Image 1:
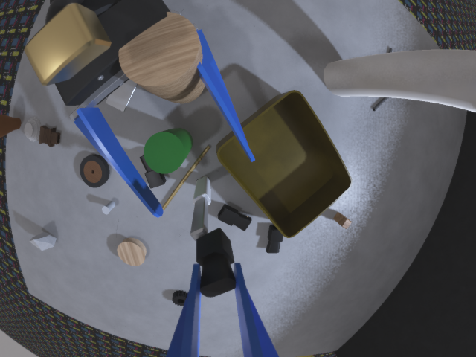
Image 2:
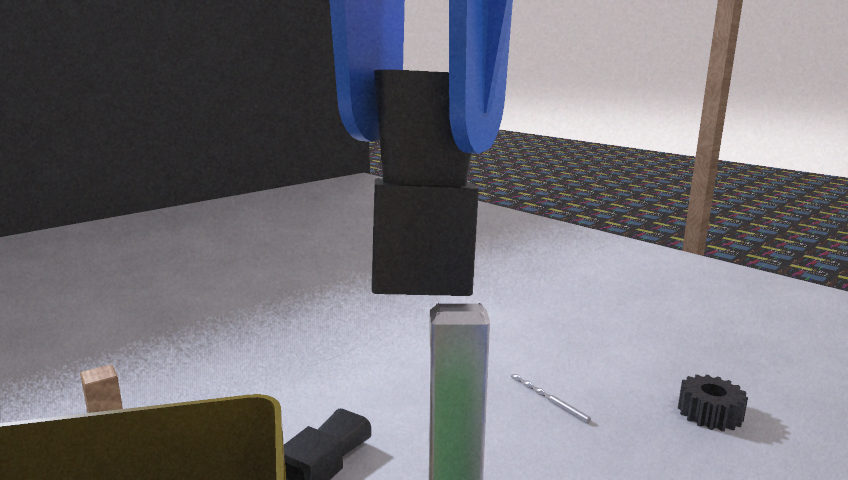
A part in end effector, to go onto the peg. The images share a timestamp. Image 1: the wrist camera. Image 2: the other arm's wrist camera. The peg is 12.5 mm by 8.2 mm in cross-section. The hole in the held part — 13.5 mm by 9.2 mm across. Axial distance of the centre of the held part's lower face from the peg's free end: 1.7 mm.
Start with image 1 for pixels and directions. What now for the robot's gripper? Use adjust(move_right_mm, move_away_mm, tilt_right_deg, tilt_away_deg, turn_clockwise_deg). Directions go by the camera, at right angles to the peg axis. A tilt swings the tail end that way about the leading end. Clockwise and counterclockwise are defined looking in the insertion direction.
adjust(-11.4, -2.8, -2, -8, 2)
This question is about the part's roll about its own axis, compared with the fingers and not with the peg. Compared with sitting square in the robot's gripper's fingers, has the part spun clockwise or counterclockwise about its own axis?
Counterclockwise
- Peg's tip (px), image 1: (198, 235)
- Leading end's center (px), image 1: (213, 240)
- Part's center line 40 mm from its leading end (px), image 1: (217, 280)
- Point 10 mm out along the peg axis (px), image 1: (198, 242)
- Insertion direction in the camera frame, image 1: [-0.09, -0.29, 0.95]
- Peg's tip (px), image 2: (459, 307)
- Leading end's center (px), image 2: (420, 285)
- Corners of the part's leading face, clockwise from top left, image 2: (372, 275), (462, 277), (473, 296), (371, 294)
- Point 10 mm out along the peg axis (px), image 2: (460, 263)
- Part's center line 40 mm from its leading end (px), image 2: (427, 103)
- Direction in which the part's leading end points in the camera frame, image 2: [-0.04, 0.98, 0.17]
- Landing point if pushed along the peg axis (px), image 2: (420, 292)
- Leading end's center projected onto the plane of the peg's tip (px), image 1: (213, 239)
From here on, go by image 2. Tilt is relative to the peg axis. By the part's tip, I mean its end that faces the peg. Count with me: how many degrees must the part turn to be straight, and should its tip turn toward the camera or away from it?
8 degrees, away from the camera.
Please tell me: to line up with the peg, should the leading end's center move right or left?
Right
